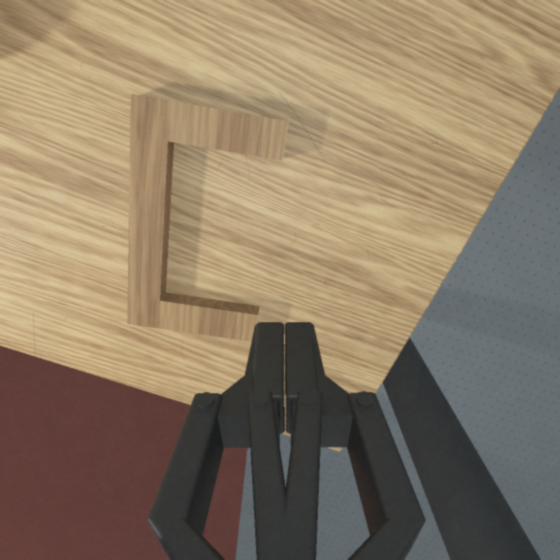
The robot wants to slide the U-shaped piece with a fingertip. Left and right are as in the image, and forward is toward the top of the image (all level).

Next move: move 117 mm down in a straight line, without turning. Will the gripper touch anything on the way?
No.
